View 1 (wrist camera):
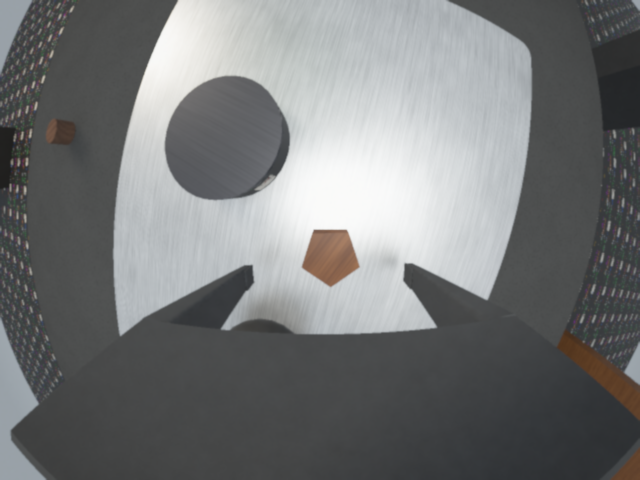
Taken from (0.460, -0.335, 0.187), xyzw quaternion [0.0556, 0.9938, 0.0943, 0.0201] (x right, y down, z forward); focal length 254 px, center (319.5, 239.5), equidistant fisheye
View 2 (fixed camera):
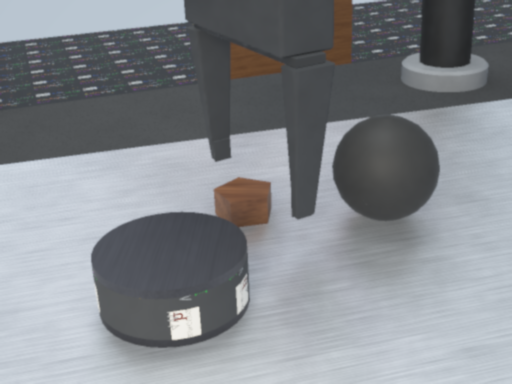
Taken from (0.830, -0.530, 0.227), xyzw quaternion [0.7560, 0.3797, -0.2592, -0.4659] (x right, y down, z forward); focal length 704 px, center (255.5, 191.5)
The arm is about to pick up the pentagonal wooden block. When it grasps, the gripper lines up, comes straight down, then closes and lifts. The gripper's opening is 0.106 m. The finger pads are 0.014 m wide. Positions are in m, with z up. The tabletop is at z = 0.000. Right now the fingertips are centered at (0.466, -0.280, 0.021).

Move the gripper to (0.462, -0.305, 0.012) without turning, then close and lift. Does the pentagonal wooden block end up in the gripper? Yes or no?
Yes

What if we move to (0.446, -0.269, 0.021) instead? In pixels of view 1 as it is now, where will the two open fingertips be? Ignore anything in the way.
(283, 285) and (429, 281)

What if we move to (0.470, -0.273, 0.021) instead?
(249, 282) and (397, 281)

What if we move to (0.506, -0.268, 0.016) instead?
(209, 288) and (347, 291)
